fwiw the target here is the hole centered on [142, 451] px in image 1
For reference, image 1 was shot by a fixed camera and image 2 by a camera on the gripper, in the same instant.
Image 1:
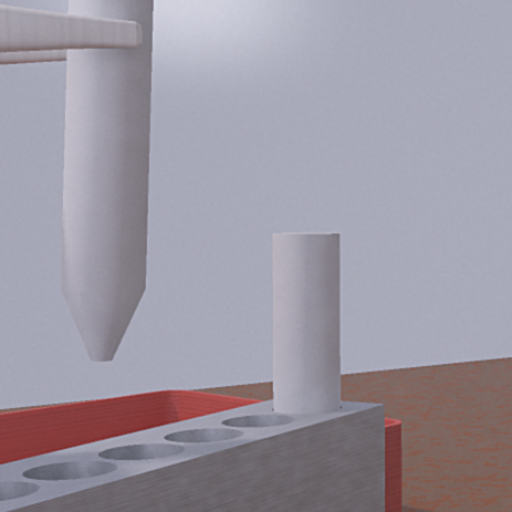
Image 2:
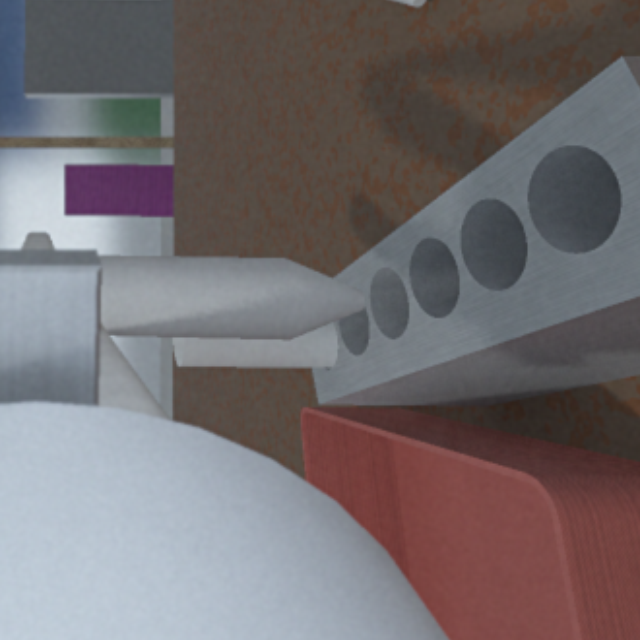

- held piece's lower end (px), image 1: [101, 360]
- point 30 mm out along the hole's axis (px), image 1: [141, 353]
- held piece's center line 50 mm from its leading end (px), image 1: [106, 195]
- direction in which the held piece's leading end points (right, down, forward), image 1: [-0.02, 1.00, -0.01]
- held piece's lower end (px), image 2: [359, 300]
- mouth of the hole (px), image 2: [433, 277]
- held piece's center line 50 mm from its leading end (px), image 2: [191, 296]
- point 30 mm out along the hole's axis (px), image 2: [337, 276]
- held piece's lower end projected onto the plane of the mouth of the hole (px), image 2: [454, 300]
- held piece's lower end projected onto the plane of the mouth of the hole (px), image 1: [102, 453]
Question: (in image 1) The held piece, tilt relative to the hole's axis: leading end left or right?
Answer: left
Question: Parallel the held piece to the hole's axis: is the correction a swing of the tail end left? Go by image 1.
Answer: yes
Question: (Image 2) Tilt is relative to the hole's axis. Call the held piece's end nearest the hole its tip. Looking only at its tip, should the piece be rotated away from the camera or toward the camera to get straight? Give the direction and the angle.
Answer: Away from the camera, 2°
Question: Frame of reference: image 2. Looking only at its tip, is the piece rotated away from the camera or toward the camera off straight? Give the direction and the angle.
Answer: Toward the camera, 2°
